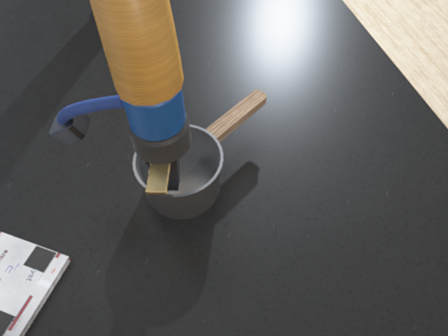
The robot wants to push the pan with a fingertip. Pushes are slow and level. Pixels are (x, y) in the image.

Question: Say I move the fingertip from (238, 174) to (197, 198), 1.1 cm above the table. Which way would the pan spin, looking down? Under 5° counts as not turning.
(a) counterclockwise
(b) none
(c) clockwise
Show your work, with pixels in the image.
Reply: In the image, it goes mostly left.
The center of mass is at (185, 172). Projected to the push's height, it's at (186, 179).
The push's line passes below the center of mass.
Pushing left, below the center of mass, turns it clockwise.
Answer: c
